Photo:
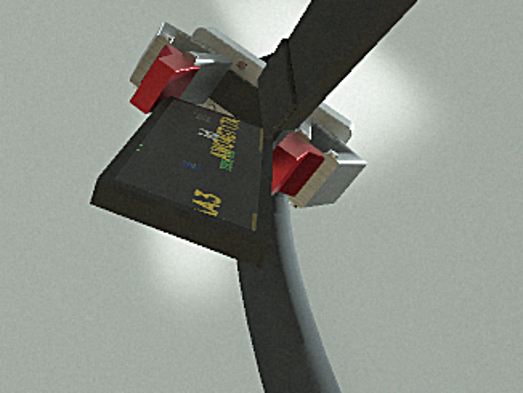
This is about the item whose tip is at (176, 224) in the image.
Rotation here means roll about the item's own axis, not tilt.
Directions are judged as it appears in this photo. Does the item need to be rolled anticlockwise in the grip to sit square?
no
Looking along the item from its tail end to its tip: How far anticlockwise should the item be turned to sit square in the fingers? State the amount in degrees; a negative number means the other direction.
15.6
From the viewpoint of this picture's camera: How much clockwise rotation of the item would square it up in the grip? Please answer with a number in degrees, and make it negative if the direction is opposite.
15.6
